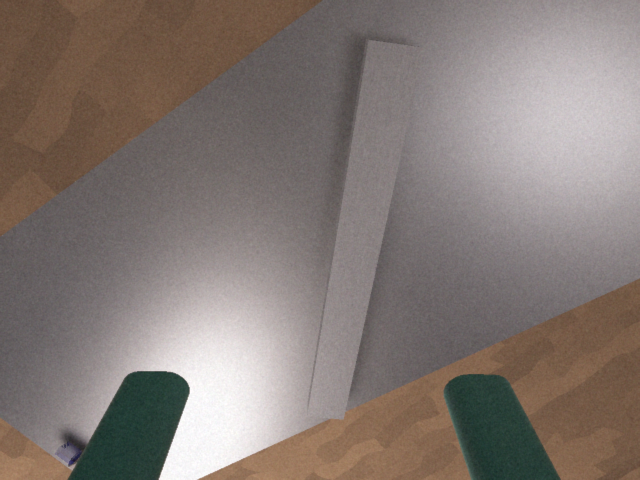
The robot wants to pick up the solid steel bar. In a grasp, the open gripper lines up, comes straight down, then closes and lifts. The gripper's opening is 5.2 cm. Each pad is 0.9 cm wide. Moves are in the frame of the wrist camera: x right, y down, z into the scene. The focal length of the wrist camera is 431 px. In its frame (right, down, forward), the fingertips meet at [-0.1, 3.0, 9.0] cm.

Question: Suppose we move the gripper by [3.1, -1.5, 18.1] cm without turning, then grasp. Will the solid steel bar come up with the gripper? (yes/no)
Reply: yes
